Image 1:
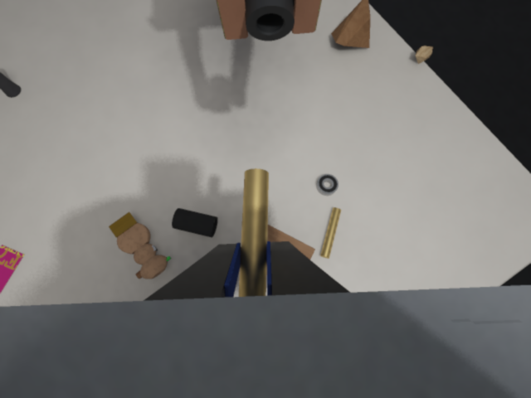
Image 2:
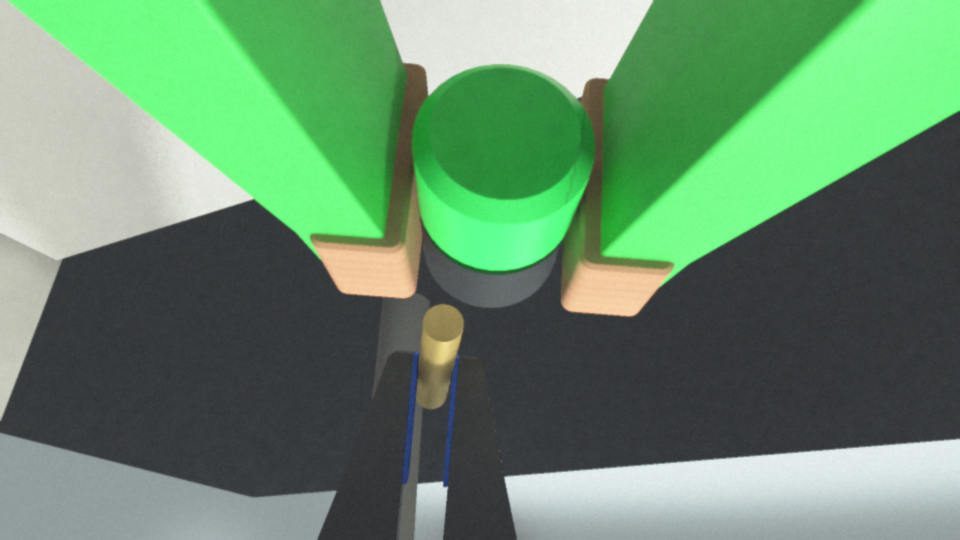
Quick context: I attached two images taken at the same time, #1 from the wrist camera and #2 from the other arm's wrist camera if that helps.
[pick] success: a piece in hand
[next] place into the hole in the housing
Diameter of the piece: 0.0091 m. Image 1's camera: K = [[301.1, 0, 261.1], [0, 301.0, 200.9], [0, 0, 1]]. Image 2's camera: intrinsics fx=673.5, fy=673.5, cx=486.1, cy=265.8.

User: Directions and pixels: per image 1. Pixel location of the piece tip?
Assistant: (256, 173)
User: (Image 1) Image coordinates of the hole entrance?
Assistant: (270, 24)
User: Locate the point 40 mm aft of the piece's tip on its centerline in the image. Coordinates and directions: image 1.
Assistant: (252, 285)
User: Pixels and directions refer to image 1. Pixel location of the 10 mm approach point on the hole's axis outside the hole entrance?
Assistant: (271, 48)
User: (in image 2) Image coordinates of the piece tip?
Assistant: (443, 323)
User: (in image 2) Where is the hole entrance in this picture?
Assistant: (490, 244)
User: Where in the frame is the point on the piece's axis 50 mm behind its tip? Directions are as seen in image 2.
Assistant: (431, 391)
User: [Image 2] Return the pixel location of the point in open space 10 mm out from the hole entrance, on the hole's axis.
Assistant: (486, 268)
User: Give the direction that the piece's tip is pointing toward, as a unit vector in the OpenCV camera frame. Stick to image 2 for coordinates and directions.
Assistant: [0.13, -0.47, -0.87]
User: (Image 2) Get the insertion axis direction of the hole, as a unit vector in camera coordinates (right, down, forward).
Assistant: [0.05, -0.34, -0.94]
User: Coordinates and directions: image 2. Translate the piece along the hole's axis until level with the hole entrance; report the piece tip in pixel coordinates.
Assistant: (437, 216)
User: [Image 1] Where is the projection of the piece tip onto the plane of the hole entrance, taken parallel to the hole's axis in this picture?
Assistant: (250, 32)
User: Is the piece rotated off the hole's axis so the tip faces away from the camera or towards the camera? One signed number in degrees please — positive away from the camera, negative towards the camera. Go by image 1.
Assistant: 8.3
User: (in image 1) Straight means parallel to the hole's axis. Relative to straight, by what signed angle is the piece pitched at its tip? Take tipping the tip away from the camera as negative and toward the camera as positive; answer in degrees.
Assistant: -8.3°
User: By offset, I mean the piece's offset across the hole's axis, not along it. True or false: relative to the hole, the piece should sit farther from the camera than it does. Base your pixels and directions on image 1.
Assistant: False
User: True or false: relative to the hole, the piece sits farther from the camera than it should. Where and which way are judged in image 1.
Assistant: True
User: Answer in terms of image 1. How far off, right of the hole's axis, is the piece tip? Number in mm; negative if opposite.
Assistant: -7.8
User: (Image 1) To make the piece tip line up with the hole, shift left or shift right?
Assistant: Right
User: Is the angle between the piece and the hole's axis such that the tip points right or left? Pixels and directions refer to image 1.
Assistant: Right
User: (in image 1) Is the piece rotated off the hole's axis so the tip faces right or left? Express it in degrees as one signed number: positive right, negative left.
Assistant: 4.0
